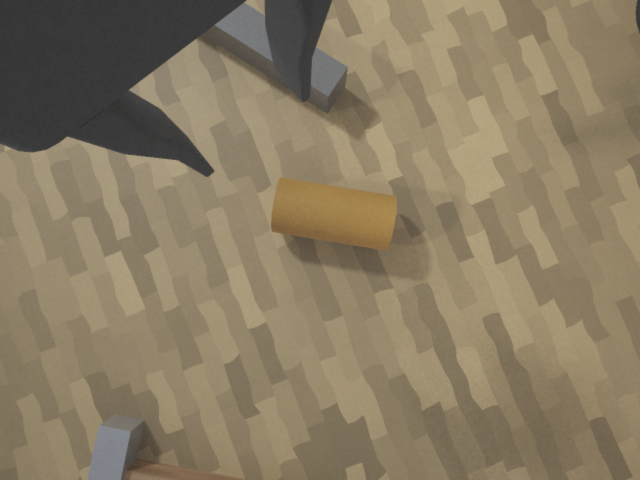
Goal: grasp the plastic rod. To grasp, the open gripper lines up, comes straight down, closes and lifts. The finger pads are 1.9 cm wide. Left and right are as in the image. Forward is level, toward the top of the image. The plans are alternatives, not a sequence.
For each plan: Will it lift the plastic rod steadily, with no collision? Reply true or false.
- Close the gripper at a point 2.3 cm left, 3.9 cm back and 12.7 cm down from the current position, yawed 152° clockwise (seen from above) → false
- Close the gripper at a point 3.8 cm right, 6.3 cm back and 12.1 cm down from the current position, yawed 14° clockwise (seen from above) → false
